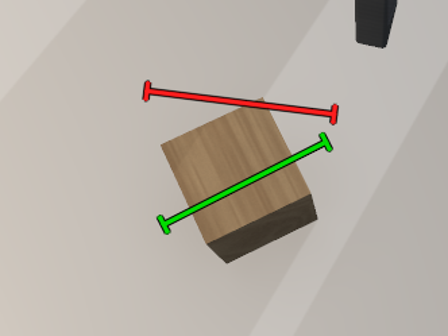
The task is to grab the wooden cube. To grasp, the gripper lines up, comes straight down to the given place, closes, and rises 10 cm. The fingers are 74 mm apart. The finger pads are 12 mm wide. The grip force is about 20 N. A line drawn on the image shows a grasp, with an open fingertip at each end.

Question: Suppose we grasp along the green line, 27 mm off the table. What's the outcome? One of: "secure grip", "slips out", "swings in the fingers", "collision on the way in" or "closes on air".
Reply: secure grip
